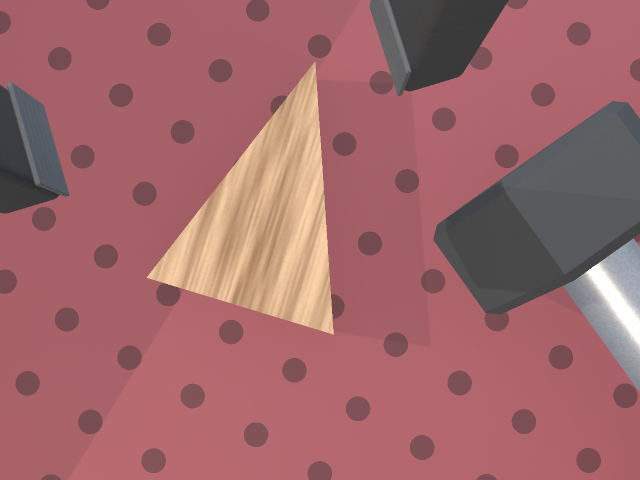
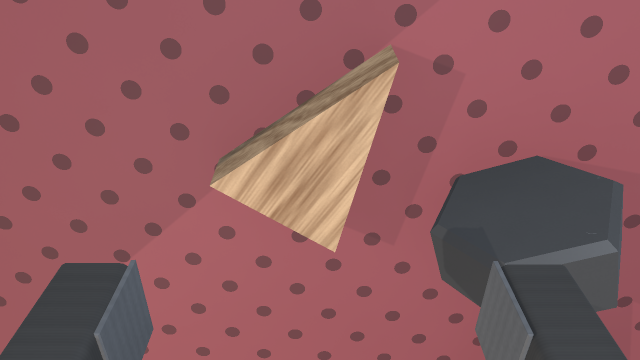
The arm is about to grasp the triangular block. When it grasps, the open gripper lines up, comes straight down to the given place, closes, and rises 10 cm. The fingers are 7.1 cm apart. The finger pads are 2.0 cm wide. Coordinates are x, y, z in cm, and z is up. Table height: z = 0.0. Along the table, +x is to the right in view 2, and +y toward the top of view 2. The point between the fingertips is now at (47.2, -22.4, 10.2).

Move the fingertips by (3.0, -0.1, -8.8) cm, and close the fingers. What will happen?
A finger hits the triangular block on the way in.
